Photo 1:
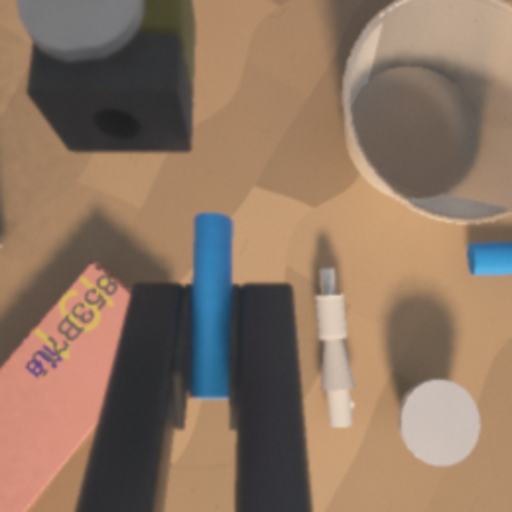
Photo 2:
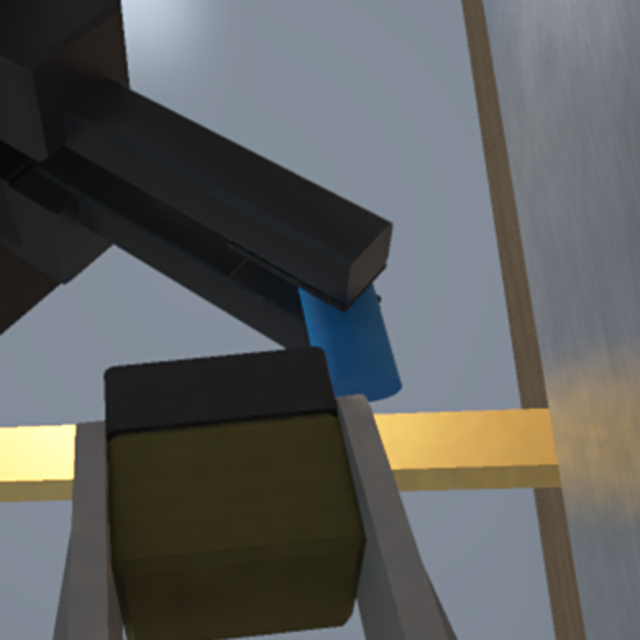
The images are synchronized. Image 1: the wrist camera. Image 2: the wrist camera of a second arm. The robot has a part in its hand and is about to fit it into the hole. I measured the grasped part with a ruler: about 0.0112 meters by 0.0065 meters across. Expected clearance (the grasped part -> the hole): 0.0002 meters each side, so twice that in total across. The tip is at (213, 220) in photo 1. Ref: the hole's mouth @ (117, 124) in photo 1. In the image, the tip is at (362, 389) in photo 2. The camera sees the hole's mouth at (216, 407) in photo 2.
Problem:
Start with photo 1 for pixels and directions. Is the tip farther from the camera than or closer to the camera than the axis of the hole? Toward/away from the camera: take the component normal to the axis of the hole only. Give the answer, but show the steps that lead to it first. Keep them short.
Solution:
Photo 1: tip at (213, 220), hole at (117, 124)
Photo 2: tip at (362, 389), hole at (216, 407)
Let g be the gap along the axis, d the offset away from photo 1's camera, and s the offset to the right in photo 1
s ≈ 15.8 mm
In photo 1 it looks 15.1 mm out along the axis: 0.93 g + 0.36 d - 0.03 s = 15.1
In photo 2 it looks 19.8 mm across the axis (right is positive): 1.0 d + 0.07 s = 19.8
Solving: g = 9.5 mm, d = 18.7 mm
So: farther

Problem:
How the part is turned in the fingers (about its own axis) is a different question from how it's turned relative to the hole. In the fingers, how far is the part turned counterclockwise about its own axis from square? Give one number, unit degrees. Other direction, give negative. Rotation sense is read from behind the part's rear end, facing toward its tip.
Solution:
6

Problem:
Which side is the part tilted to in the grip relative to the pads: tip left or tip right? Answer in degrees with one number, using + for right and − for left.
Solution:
0

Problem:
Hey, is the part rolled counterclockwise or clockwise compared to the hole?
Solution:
counterclockwise

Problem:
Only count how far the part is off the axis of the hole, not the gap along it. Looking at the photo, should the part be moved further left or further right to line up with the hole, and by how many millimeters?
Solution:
Further left, 15.8 mm

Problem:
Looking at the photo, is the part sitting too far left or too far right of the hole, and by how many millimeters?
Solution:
Too far right, 15.8 mm
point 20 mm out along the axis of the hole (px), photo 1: (107, 259)
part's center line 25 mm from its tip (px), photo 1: (210, 374)
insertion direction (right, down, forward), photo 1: [0.00, -0.94, 0.34]
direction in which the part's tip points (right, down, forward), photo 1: [0.00, -0.94, 0.34]
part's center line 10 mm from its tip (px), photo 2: (347, 331)
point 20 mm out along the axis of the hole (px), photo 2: (200, 280)
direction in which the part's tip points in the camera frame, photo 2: [0.11, 0.73, -0.68]
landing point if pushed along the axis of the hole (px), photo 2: (376, 449)
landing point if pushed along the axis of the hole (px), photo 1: (214, 168)

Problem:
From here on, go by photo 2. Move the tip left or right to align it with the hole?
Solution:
left

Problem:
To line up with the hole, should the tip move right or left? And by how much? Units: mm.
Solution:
left, 18.4 mm
